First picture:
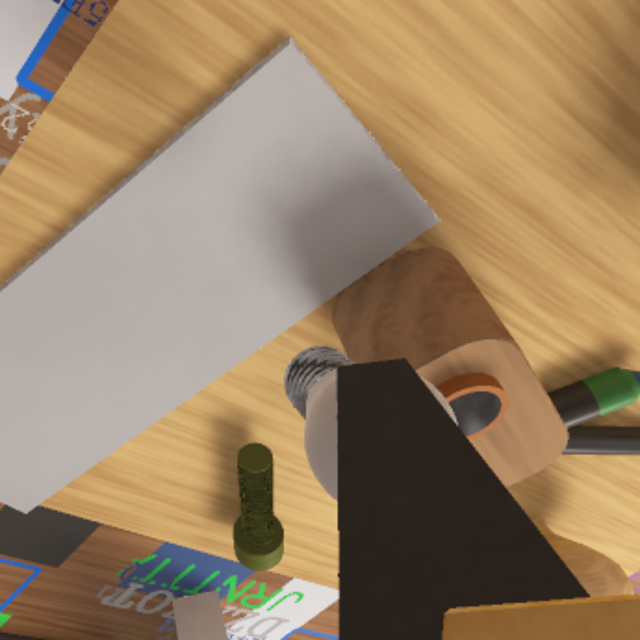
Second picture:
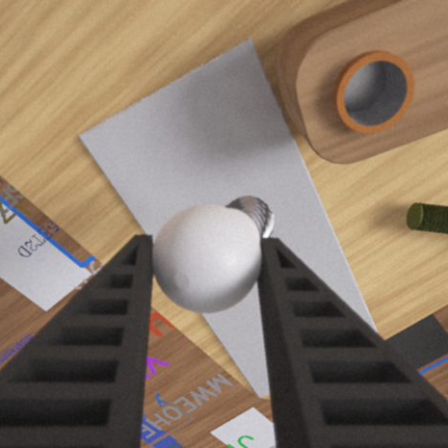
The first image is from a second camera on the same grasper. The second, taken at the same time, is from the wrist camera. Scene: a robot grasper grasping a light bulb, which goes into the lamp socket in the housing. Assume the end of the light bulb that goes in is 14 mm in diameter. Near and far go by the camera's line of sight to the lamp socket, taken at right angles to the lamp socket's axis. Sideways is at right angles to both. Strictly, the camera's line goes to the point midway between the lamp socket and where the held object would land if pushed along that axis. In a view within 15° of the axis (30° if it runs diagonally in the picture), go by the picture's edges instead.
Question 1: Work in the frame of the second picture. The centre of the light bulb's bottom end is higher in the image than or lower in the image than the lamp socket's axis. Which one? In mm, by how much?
lower, 31 mm
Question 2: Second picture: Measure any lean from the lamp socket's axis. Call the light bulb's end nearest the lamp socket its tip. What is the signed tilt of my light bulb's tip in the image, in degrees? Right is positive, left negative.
26°
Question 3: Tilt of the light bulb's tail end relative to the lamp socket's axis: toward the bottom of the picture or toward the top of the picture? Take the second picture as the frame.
up
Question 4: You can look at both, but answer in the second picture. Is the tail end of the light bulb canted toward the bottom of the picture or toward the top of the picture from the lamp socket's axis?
up
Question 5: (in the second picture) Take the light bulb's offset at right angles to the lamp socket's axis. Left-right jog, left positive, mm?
-29 mm
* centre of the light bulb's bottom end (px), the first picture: (316, 378)
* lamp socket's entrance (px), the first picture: (467, 415)
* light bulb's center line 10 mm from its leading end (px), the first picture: (335, 396)
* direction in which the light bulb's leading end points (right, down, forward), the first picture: [-0.16, -0.21, 0.96]
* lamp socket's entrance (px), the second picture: (375, 94)
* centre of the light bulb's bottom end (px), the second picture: (250, 219)
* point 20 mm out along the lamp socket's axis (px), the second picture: (408, 116)
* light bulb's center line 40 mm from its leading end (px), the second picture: (183, 279)
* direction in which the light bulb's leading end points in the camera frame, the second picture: [0.40, -0.37, 0.84]
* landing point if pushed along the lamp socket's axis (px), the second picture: (249, 214)
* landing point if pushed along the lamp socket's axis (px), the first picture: (312, 367)
